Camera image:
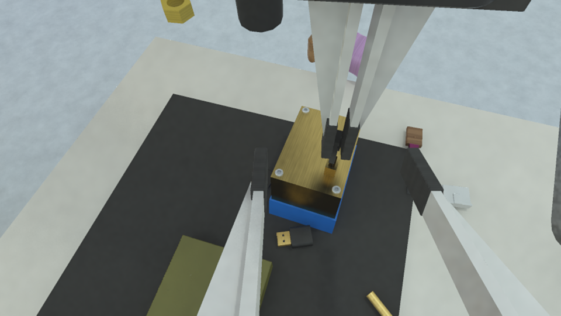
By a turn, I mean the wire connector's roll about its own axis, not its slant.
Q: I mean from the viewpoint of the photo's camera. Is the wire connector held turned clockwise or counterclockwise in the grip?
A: Clockwise
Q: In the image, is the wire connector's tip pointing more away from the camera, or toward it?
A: Away
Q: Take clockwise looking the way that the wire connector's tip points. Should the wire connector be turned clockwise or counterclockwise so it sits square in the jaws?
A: Counterclockwise
